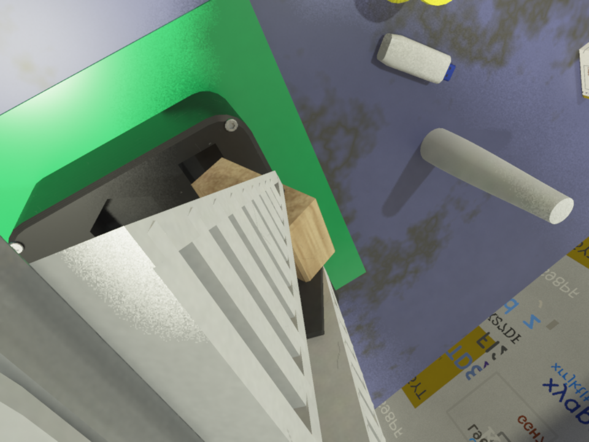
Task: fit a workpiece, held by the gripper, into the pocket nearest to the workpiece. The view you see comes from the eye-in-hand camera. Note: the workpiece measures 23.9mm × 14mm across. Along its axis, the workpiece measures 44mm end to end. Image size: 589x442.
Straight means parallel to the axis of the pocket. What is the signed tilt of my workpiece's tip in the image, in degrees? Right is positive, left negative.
-24°

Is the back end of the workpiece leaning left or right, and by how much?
Right, 24°

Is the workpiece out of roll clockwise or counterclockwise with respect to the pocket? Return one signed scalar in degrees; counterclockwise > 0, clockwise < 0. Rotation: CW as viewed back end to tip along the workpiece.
0

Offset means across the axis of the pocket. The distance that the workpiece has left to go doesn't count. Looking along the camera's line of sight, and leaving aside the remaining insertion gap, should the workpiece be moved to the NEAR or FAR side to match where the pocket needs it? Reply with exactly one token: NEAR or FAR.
NEAR

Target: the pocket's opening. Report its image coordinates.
(214, 181)

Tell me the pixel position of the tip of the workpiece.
(220, 194)

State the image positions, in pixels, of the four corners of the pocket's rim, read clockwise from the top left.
(177, 164), (215, 143), (247, 196), (213, 215)

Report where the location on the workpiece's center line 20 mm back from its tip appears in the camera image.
(257, 214)

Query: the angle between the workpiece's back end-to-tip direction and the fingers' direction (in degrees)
48

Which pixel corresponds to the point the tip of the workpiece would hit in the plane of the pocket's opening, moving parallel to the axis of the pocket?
(215, 183)

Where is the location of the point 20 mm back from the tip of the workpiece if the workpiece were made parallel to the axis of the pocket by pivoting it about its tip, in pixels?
(232, 222)

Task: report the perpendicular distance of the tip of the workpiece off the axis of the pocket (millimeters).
1.0
